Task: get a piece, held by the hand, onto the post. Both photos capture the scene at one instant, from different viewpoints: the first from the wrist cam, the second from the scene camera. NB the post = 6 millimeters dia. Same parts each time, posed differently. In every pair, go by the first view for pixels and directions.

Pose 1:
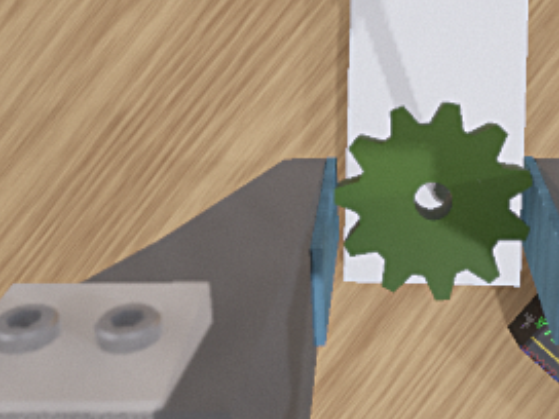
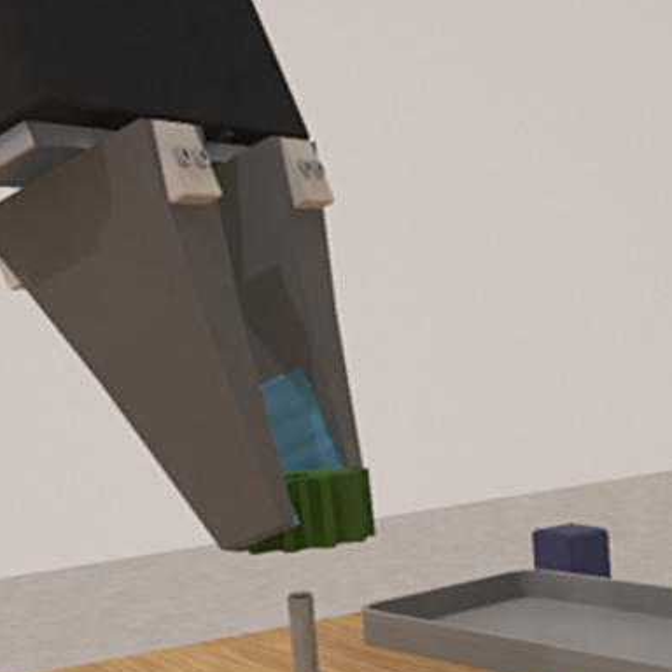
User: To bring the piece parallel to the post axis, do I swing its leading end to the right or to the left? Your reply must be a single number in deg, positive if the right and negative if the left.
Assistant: -1
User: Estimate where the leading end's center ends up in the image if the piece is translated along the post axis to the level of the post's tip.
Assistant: (427, 187)

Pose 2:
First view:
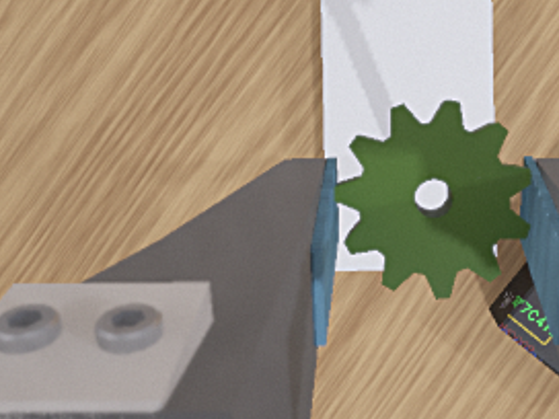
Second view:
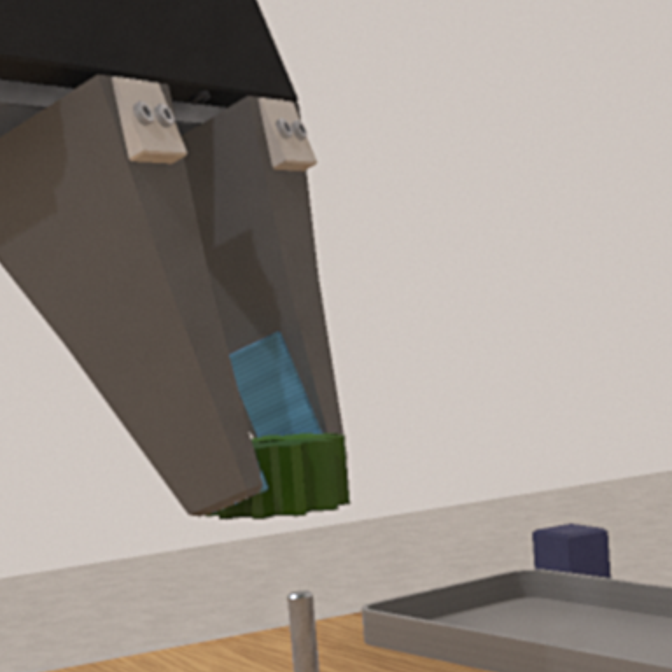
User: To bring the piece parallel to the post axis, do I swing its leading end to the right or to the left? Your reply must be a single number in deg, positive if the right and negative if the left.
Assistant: 0
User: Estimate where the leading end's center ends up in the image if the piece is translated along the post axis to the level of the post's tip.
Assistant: (426, 184)

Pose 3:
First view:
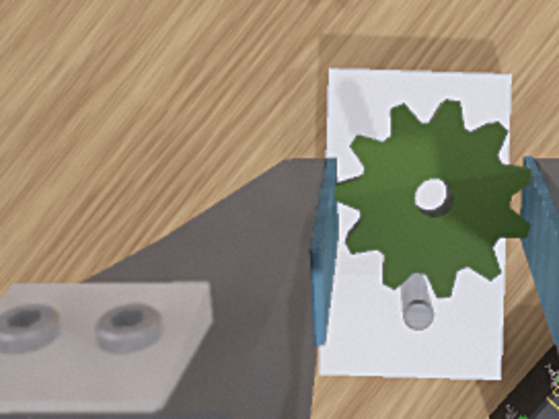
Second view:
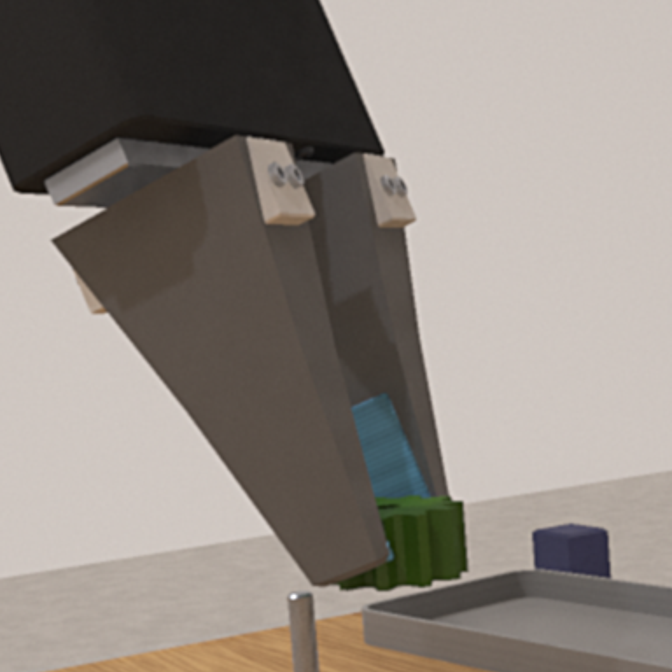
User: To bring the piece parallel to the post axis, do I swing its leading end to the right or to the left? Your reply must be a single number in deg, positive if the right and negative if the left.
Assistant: 0
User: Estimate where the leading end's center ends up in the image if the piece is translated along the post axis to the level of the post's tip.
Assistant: (427, 190)

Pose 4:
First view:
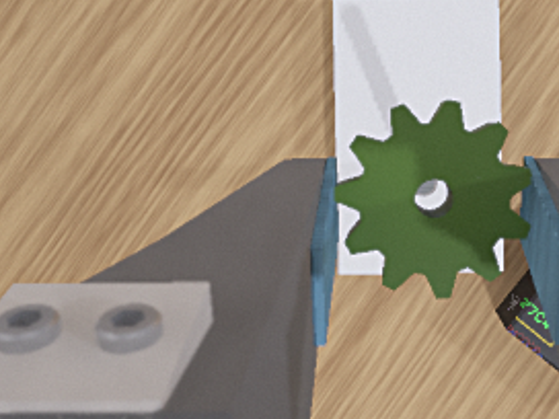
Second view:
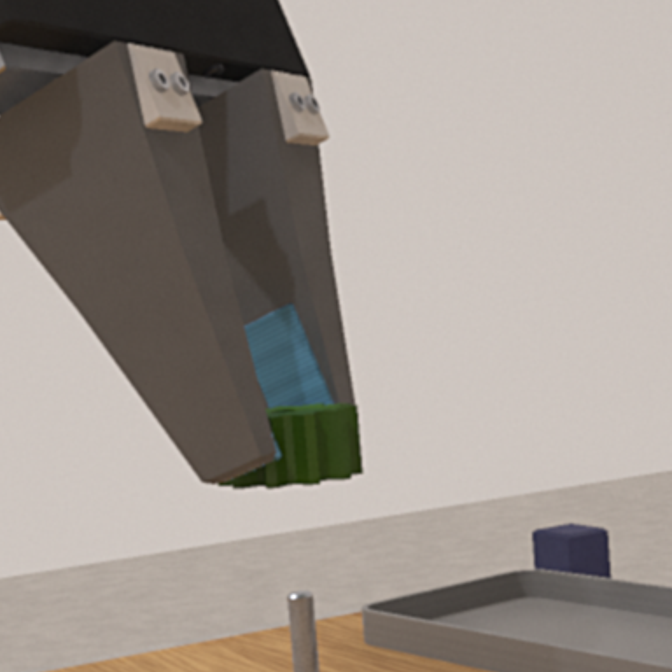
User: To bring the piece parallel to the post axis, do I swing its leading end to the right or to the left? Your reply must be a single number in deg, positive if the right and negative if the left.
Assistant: 0
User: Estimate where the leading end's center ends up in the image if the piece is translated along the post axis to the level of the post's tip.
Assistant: (423, 182)

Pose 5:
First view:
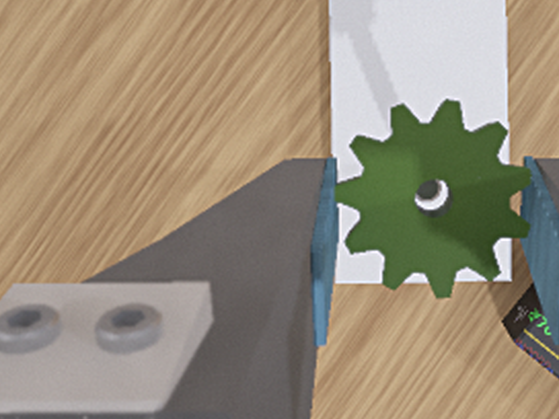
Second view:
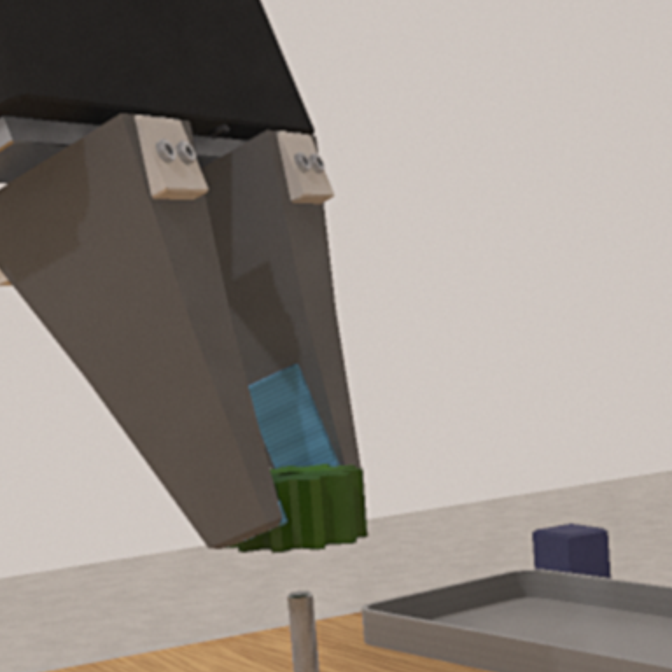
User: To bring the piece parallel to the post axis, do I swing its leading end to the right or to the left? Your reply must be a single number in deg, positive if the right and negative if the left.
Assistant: 0
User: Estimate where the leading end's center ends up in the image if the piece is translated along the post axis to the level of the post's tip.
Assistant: (427, 187)
